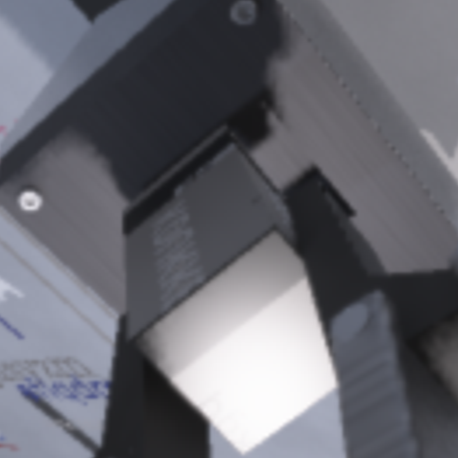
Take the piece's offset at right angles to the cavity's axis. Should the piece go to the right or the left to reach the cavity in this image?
The right

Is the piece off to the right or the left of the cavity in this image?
The left

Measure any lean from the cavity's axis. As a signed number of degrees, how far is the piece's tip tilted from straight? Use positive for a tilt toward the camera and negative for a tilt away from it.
-6°

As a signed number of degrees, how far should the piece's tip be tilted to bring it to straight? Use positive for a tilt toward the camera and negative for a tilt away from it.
+6°

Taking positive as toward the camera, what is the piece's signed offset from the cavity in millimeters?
+3 mm
